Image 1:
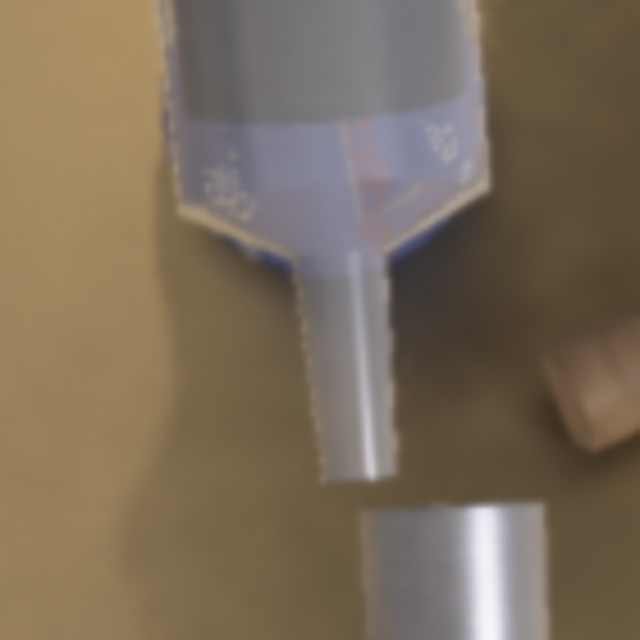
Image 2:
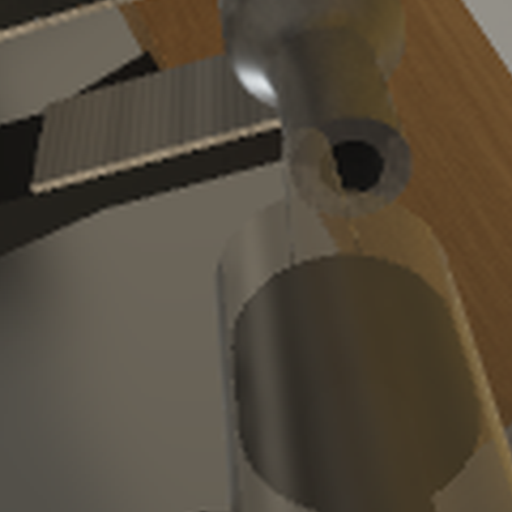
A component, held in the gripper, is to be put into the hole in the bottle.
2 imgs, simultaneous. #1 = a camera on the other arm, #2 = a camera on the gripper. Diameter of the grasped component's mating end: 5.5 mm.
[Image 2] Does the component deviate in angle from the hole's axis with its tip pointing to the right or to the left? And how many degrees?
Right, 1 deg

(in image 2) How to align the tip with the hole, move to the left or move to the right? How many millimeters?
Right, 3.7 mm

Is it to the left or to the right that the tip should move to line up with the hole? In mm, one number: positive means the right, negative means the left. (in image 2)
+3.7

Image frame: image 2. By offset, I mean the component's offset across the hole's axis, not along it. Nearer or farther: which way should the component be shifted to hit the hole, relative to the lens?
Farther

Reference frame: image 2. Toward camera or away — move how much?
5.0 mm away from the camera.

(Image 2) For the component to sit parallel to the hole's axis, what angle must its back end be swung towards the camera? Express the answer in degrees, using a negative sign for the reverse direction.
-2
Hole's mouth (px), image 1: (452, 507)
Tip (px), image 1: (359, 478)
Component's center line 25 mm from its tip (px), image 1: (318, 26)
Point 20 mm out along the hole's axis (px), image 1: (438, 159)
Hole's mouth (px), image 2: (351, 167)
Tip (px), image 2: (304, 148)
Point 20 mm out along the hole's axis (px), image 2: (404, 359)
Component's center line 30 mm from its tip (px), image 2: (367, 466)
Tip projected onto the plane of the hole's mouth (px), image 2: (301, 133)
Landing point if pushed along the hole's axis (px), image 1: (361, 511)

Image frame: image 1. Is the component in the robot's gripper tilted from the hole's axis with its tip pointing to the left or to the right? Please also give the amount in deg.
Right, 2 deg
